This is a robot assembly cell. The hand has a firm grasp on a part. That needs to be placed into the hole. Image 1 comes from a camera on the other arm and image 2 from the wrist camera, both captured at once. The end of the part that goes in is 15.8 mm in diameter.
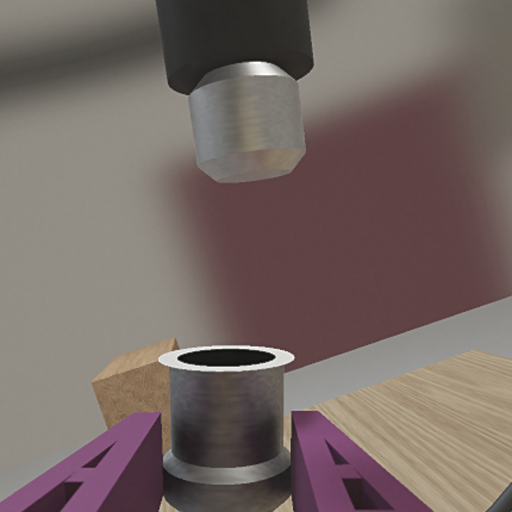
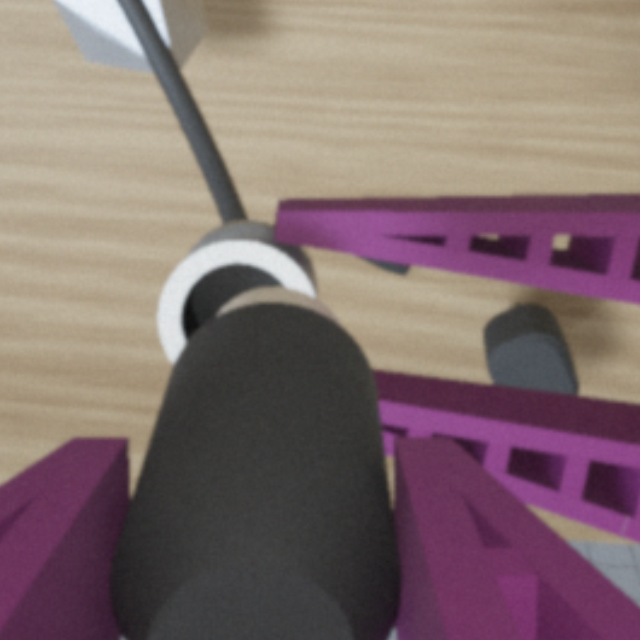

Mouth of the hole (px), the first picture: [226, 357]
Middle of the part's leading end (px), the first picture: [254, 176]
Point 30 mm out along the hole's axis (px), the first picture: [224, 167]
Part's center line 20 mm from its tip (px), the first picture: [235, 31]
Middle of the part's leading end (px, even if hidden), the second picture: [277, 346]
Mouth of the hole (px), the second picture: [238, 319]
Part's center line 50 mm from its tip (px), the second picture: [252, 629]
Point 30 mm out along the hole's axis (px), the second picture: [218, 383]
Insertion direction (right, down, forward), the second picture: [-0.01, -0.16, 0.99]
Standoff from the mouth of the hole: 27.8 mm
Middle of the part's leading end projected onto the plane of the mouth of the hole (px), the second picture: [284, 294]
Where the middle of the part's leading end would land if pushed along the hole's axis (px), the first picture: [254, 363]

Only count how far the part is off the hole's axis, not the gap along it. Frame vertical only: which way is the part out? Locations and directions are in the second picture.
Toward the top

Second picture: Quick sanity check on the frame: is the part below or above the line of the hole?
Above

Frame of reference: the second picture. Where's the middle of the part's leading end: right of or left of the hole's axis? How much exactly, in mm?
Right, 6.3 mm

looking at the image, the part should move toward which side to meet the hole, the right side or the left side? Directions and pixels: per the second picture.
the left side

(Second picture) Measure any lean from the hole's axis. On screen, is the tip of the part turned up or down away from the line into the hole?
up

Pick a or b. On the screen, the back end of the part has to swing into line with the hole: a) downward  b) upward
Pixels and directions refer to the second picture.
b

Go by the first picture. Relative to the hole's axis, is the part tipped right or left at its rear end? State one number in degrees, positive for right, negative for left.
-7
